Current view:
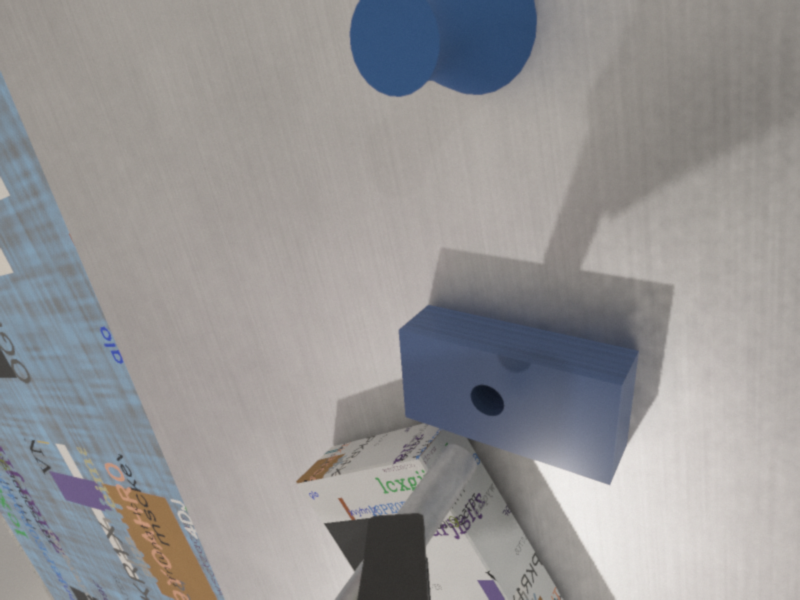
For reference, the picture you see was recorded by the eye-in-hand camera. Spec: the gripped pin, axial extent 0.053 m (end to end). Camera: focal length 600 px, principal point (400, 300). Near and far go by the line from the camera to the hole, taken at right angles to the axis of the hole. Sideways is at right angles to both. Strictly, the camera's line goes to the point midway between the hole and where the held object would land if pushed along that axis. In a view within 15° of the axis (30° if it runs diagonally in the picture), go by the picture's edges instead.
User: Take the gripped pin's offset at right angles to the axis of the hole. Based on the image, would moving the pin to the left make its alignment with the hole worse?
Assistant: No
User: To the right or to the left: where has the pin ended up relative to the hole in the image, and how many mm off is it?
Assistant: To the right, 3.1 mm
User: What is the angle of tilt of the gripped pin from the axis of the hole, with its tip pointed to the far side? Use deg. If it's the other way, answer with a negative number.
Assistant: -8.9
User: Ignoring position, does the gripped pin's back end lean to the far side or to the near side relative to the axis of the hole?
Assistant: Far side
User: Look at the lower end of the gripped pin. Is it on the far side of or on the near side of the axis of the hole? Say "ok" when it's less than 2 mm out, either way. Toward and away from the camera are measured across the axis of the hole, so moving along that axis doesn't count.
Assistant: Far side
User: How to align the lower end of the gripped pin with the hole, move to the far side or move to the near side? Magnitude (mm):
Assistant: 3.1 mm to the near side
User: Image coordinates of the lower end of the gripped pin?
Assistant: (460, 458)
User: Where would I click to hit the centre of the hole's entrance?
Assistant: (487, 400)
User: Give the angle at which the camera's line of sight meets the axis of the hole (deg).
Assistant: 43.1
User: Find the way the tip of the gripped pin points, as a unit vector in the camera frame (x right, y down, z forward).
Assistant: [0.55, -0.54, 0.64]
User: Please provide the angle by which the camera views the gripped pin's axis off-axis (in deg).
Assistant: 57.8
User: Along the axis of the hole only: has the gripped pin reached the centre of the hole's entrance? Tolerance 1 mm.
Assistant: No
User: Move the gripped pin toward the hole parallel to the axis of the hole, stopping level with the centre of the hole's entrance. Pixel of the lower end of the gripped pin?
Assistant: (491, 416)
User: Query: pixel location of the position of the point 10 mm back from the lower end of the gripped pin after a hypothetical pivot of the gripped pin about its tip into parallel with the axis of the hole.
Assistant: (437, 488)
